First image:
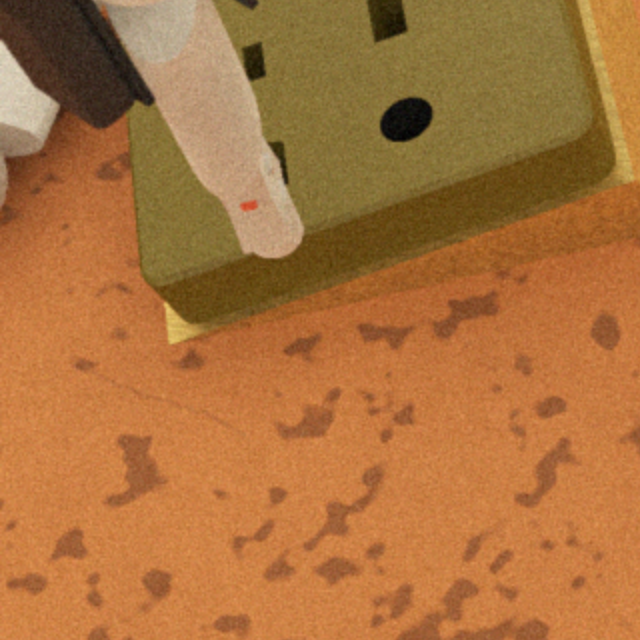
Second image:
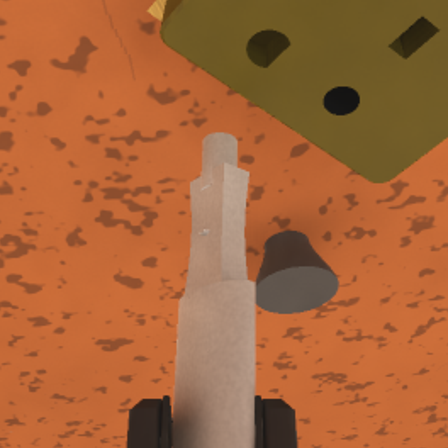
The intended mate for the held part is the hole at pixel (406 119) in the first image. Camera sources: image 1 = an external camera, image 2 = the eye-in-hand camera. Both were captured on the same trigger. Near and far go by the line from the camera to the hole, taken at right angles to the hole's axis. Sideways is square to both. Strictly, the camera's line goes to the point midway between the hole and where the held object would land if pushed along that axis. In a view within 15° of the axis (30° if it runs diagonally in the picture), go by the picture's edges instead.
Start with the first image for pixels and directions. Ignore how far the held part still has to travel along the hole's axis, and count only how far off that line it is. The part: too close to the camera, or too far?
Too close

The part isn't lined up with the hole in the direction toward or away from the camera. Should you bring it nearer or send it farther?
Farther

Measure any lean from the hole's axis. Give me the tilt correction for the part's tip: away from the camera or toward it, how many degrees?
Toward the camera, 19°

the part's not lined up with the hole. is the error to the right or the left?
to the left

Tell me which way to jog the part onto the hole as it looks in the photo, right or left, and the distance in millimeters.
Right, 21 millimeters

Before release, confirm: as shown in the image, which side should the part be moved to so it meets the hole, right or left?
Right

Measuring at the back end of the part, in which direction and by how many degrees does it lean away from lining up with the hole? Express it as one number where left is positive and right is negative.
-7°

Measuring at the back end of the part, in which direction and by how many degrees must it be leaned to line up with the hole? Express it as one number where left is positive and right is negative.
+7°

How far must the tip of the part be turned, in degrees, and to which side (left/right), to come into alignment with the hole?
7 degrees, right
